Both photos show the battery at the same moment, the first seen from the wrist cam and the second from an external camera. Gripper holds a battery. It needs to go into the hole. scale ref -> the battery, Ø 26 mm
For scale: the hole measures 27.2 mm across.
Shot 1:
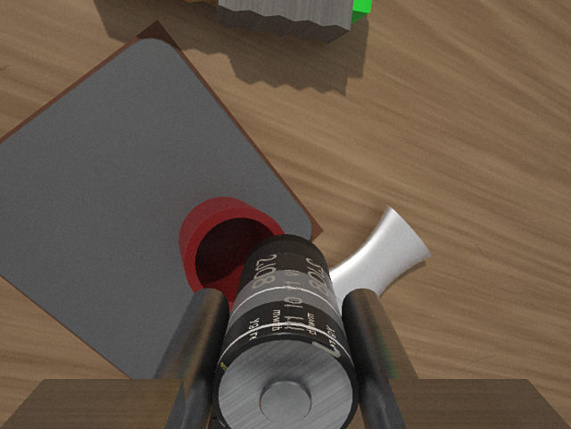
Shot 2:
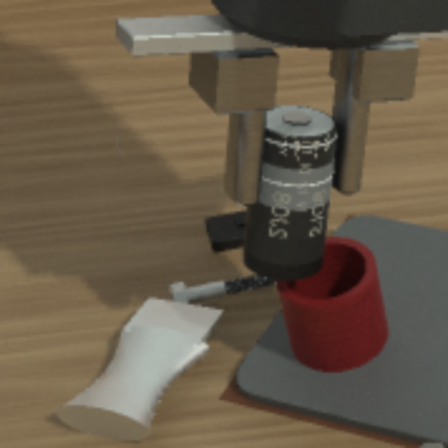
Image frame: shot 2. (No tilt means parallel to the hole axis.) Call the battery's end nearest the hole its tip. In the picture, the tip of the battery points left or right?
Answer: left

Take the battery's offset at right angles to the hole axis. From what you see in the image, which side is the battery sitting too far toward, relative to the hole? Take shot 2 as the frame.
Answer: The left

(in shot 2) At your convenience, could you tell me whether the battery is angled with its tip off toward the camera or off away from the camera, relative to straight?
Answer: Toward

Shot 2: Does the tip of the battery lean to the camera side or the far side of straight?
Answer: It leans to the camera side, by 12°.

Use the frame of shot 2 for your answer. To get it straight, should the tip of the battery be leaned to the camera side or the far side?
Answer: Lean it 12° to the far side.
